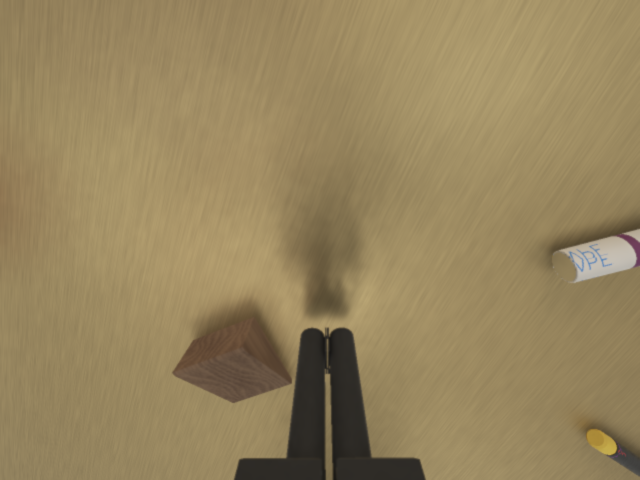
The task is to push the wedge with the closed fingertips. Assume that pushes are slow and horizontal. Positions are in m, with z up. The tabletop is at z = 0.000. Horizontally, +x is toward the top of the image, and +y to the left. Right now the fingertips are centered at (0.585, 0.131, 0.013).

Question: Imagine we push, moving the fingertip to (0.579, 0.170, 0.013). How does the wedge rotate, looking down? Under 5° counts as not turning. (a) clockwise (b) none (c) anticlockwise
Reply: c
